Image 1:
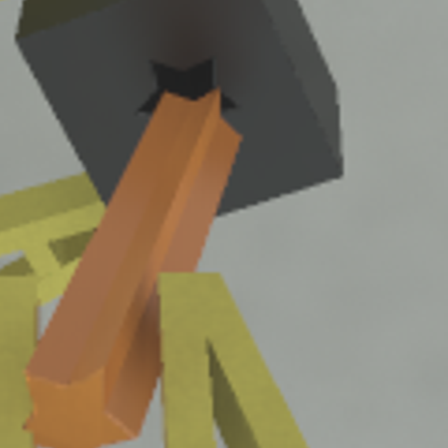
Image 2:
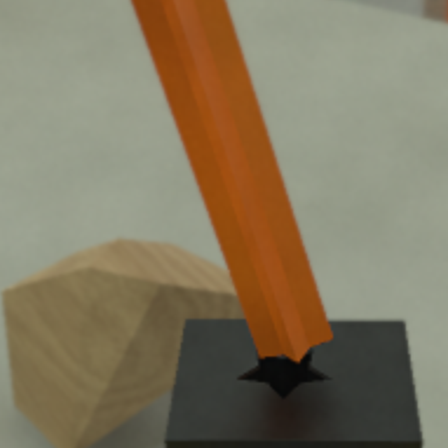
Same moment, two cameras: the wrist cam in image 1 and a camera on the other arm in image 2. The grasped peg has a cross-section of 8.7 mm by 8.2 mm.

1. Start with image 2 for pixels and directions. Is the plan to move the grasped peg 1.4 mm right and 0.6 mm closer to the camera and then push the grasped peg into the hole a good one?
No. That move goes the wrong way. Swing the grasped peg's rear end 16° right, pivoting on its leading end. Twist it 3° clockwise, as seen from its rear end. Shift the grasped peg 1.4 mm left and 0.6 mm closer to the camera. Then push it straight in.
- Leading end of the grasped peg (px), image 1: (196, 125)
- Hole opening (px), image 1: (186, 97)
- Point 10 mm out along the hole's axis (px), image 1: (182, 154)
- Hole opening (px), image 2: (284, 370)
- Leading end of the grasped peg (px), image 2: (296, 342)
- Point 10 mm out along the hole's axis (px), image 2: (284, 295)
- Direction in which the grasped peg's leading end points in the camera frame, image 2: [0.27, 0.83, 0.49]
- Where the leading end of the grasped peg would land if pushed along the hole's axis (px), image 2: (296, 367)
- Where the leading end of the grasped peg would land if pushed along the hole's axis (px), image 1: (197, 106)
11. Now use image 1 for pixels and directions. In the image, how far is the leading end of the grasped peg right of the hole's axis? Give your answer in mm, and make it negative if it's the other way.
+1.2
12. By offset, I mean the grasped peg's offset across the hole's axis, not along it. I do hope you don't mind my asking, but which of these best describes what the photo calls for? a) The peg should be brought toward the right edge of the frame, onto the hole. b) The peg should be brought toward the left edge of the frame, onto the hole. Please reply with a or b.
b
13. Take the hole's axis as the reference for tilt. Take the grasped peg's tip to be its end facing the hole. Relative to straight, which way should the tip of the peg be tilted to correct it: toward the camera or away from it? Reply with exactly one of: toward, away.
toward
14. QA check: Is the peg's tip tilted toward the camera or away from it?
The tip is tilted 15° away from the camera.
